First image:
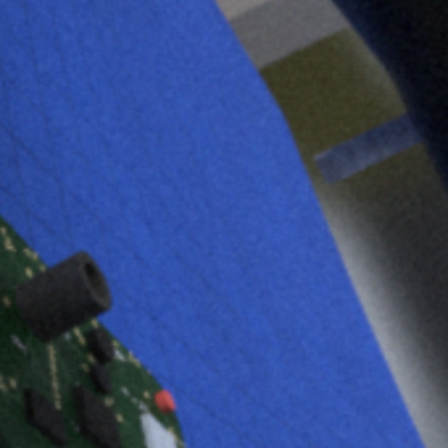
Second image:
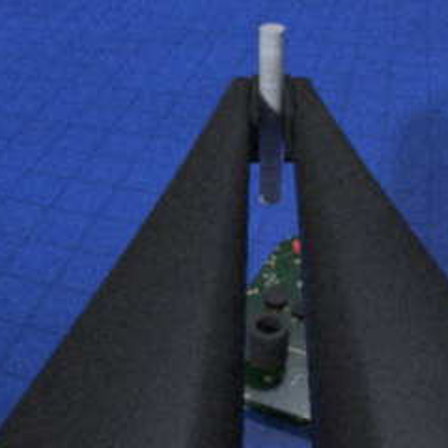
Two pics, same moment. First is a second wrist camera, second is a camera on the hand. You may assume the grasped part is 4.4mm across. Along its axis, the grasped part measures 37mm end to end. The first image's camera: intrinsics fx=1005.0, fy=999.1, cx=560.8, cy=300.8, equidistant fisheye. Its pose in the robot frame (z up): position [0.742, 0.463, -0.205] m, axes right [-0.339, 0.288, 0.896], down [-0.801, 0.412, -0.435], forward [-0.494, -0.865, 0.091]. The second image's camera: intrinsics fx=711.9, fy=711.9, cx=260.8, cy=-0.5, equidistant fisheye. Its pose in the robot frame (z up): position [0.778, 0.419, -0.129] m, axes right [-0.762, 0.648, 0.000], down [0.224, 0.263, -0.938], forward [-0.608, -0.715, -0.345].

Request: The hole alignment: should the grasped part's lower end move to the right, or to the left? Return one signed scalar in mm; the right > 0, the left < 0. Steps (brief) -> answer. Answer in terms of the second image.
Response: Leading end at (270, 198), hole at (268, 324)
Gap along the axis ≈ 35.1 mm
Pushed straight in, it lands at (269, 319)
Its miss has a component of 0.2 px to the right
Scale that way ≈ 4.42 px/mm
Offset = 0.2 / 4.42 = 0.0 mm
=> 0.0
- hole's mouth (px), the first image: (95, 280)
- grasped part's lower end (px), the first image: (321, 170)
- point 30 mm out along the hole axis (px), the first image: (284, 182)
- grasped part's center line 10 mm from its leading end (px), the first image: (387, 139)
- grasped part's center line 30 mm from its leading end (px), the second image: (271, 63)
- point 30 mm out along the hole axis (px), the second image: (269, 223)
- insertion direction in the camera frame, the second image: [0.00, 0.94, 0.35]
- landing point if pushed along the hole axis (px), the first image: (100, 283)
